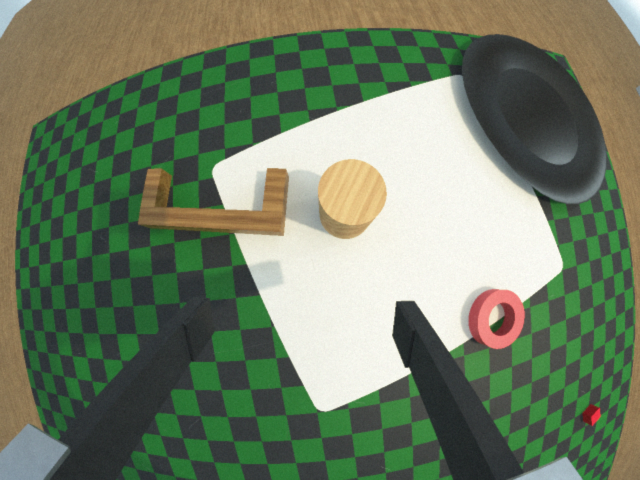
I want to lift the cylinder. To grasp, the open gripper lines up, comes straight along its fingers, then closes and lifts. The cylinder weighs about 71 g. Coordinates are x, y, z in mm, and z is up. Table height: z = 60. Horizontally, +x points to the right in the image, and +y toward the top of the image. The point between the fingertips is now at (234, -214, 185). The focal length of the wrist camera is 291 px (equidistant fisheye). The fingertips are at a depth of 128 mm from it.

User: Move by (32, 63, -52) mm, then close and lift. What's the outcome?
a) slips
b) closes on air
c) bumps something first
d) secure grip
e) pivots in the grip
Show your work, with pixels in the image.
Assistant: Open fingertips: (291, 209) and (419, 210)
Their height above the table: 73 mm
Way in: clear.
Between the pads: nothing. They close 2 mm short of it.
Answer: b
